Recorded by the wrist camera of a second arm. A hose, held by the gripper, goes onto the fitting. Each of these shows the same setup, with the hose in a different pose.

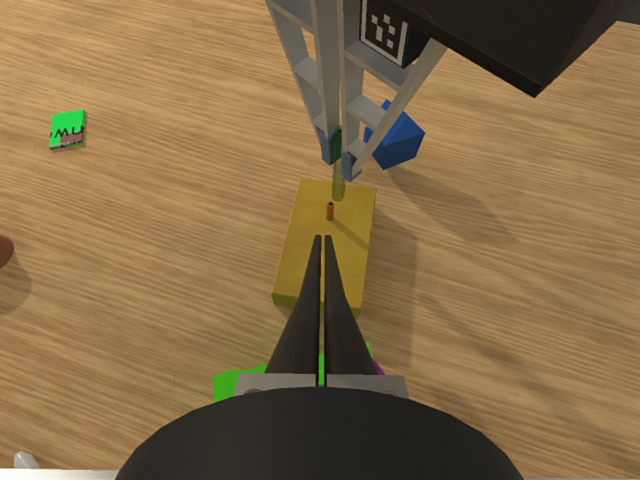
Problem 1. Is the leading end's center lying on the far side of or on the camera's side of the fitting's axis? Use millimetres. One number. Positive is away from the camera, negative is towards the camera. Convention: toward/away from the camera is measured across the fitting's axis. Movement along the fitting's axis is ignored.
5

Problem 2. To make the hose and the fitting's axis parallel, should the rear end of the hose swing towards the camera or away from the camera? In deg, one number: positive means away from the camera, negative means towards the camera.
-2

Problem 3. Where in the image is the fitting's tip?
(330, 204)

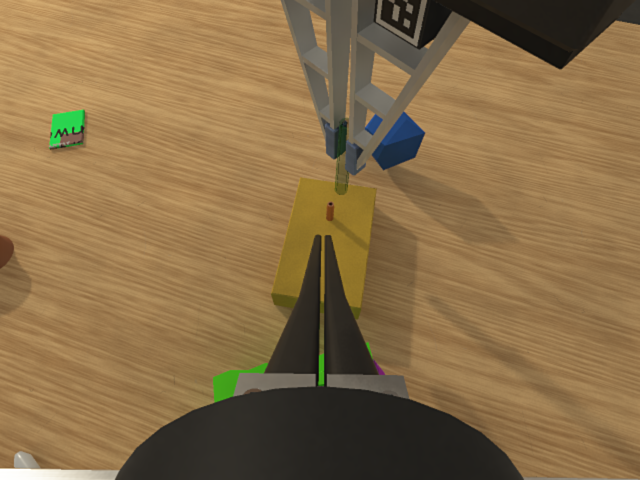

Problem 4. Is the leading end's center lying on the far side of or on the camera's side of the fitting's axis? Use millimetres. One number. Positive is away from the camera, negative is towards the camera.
7

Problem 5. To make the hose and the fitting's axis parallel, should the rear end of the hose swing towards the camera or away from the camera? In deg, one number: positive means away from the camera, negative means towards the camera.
-1

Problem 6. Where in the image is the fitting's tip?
(330, 204)

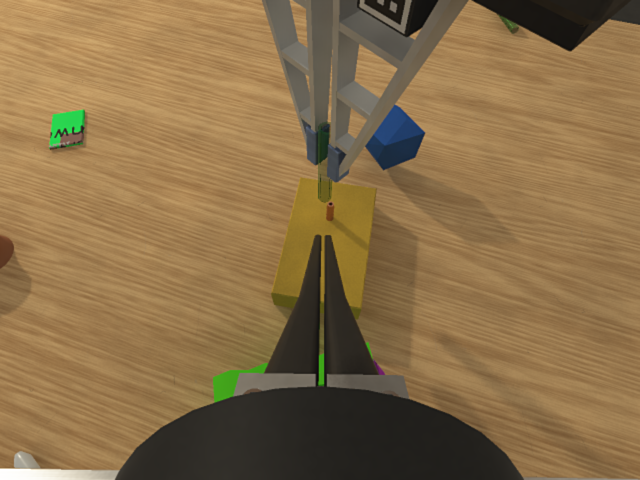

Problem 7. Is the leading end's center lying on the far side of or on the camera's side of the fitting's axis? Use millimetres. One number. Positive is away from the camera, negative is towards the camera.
-4

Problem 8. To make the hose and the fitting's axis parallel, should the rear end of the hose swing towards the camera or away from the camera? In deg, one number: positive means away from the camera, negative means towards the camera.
0

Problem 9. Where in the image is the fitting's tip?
(330, 204)

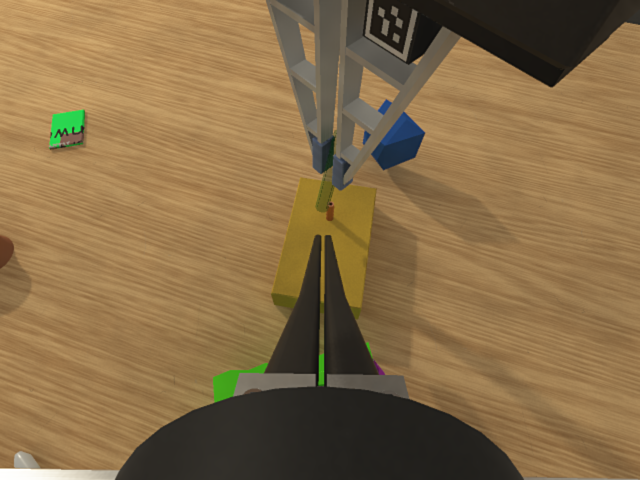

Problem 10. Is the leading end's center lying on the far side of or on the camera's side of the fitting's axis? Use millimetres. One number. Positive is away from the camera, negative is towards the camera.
-5

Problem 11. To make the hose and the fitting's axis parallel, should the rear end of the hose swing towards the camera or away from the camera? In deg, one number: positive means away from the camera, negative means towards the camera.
-9

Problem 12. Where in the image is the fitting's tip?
(330, 204)

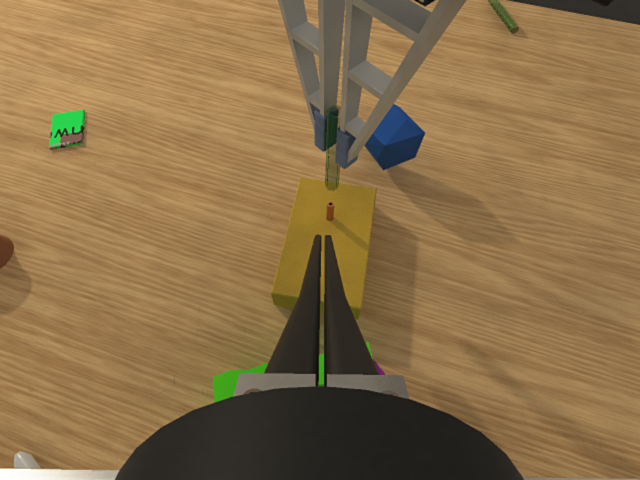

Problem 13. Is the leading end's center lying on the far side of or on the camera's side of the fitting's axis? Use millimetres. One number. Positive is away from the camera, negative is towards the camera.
0

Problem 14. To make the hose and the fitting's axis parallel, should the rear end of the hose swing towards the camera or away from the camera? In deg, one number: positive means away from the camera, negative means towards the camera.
0

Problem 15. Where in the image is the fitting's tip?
(330, 204)

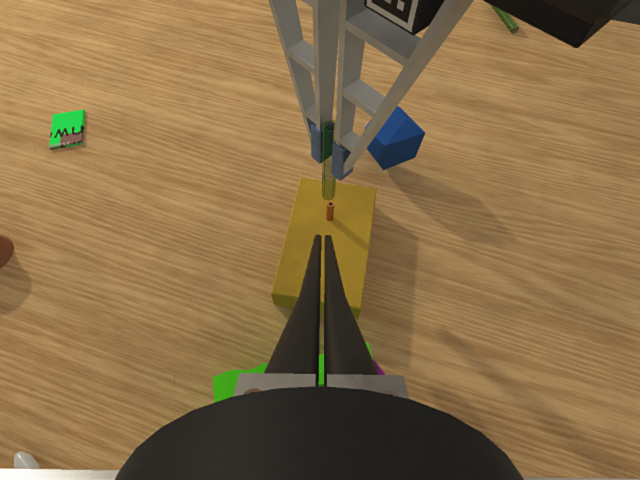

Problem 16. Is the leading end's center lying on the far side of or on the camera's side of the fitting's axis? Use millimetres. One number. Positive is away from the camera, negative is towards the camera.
-2

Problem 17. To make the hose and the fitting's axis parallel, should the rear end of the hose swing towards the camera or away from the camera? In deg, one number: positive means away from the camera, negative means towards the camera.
0

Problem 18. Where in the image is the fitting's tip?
(330, 204)

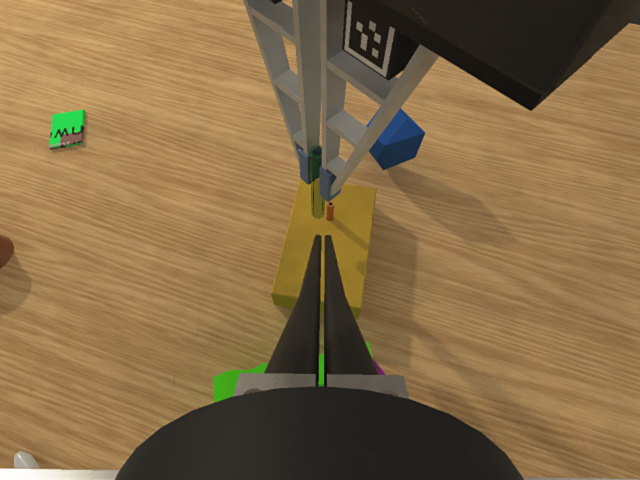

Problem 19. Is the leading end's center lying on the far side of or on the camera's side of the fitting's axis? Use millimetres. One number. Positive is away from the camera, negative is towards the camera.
-8

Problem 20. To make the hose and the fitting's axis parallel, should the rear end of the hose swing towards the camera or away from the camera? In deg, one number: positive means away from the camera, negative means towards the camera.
0

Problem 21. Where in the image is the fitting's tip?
(330, 204)

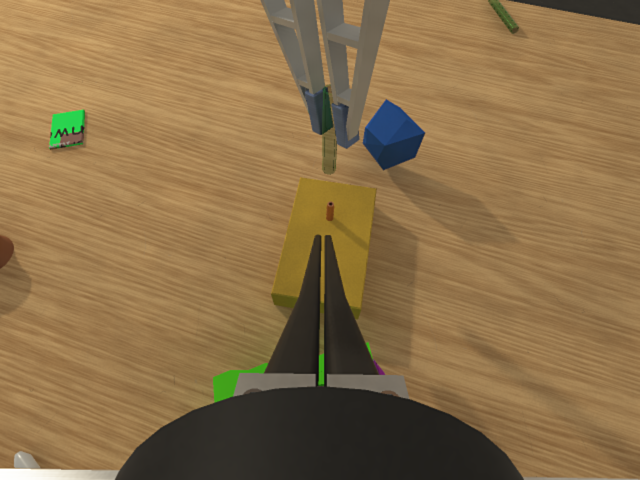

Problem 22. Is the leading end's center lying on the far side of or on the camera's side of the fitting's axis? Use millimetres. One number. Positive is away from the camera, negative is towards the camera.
9

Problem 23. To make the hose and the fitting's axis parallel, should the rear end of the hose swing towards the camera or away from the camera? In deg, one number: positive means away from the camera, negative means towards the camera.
-2

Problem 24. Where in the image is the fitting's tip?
(330, 204)
